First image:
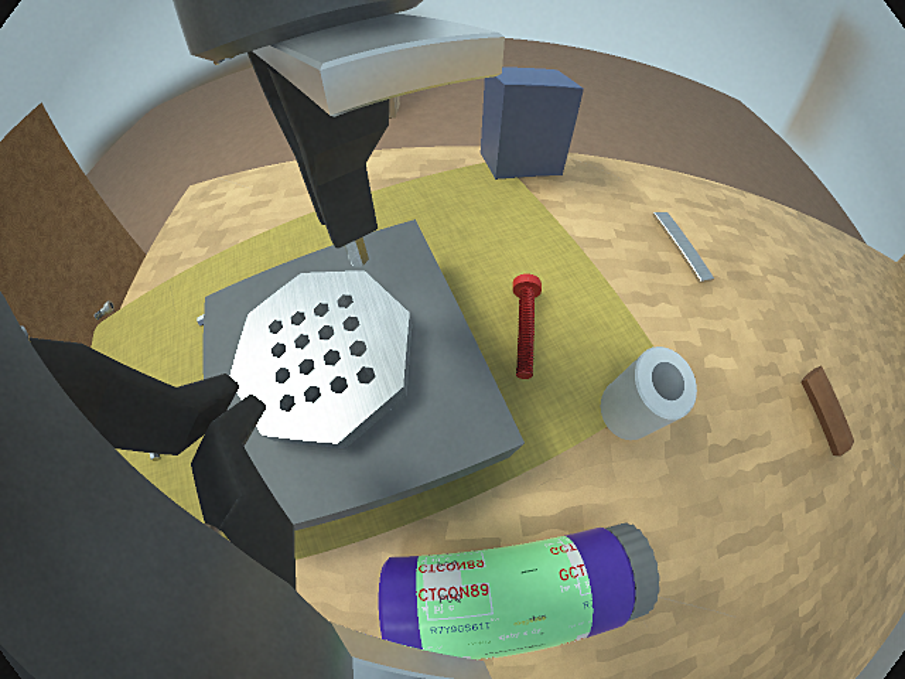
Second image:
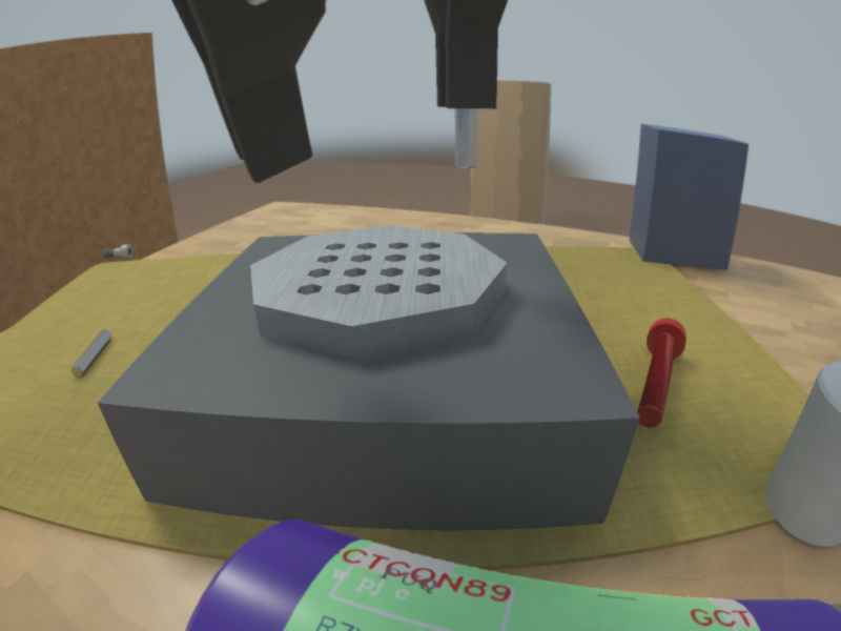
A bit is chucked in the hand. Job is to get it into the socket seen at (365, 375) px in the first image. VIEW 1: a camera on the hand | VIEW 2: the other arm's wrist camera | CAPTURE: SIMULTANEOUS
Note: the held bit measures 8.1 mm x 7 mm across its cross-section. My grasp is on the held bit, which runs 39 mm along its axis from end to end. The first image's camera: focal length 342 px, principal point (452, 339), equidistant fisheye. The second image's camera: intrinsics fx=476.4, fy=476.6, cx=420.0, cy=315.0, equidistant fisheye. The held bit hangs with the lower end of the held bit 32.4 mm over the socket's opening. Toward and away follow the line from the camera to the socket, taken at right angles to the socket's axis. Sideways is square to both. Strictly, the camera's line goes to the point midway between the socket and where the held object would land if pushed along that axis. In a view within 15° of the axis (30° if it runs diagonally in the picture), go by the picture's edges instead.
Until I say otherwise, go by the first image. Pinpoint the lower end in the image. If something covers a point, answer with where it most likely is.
(359, 260)
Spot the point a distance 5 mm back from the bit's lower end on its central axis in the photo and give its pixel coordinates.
(356, 252)
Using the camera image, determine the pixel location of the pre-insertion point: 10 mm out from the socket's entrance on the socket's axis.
(360, 365)
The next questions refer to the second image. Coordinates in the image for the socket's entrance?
(428, 288)
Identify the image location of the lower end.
(466, 166)
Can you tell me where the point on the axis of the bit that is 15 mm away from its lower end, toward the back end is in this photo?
(466, 125)
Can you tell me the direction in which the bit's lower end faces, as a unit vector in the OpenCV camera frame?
[0.02, 0.89, 0.46]
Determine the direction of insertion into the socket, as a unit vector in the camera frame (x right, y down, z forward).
[0.02, 0.89, 0.46]
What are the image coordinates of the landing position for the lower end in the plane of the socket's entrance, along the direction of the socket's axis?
(465, 252)
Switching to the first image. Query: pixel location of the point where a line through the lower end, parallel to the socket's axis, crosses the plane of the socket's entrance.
(374, 305)
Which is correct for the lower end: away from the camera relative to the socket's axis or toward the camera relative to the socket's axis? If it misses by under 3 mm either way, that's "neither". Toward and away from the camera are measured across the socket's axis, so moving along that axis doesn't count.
Away
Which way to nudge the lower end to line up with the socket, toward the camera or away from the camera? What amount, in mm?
Toward, 32 mm
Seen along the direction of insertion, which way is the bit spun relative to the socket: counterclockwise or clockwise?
It's spun counterclockwise.
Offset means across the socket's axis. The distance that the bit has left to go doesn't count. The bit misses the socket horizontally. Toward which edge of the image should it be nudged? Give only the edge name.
left
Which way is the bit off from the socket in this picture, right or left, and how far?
Right, 16 mm
